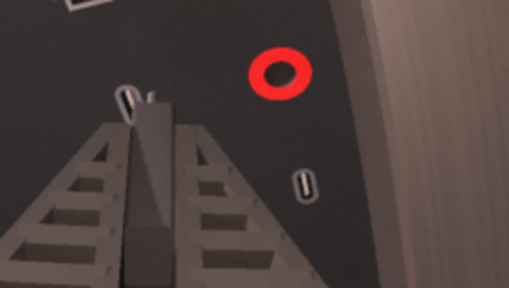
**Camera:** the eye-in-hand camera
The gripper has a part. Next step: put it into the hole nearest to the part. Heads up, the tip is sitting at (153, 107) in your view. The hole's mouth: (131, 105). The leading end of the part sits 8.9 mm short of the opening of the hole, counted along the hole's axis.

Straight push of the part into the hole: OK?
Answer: Not yet. Twist the part 18° anticlockwise, as seen from its back end. Move the part 4.3 mm to the left and 6.9 mm further from the camera. Then guide it straight in.
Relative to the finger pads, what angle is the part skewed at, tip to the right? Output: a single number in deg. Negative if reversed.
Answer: 0
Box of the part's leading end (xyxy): [146, 90, 160, 124]
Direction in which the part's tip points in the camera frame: [0.06, -0.62, 0.78]
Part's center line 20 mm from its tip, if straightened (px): (147, 179)
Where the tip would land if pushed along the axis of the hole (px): (155, 80)
